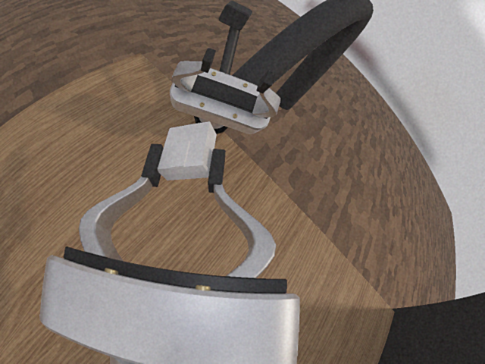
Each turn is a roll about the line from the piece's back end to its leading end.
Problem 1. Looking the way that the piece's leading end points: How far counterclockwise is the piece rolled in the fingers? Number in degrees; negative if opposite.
+19
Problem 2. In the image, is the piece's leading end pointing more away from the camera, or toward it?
Away
